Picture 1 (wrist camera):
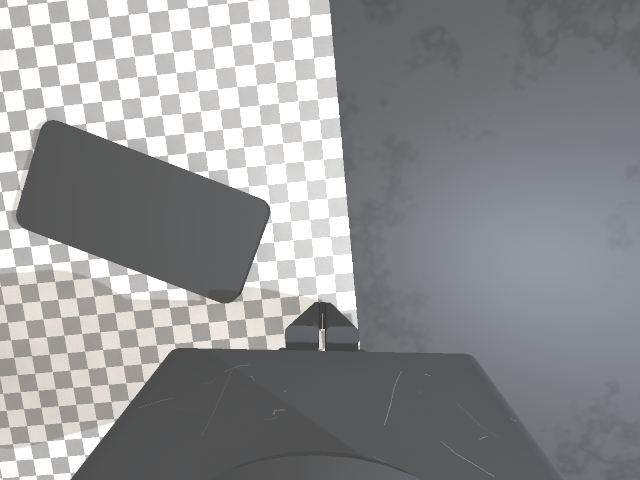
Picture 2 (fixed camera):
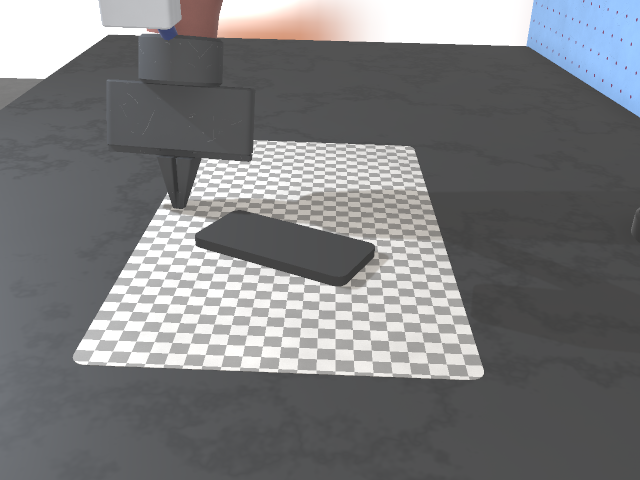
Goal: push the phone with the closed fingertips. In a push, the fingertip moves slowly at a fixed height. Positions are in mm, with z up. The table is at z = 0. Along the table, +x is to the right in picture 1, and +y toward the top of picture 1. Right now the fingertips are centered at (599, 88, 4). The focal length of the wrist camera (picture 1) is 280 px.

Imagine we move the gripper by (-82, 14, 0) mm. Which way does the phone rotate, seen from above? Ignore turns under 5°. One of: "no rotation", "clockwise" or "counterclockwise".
clockwise

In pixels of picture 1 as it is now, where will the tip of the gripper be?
(192, 285)
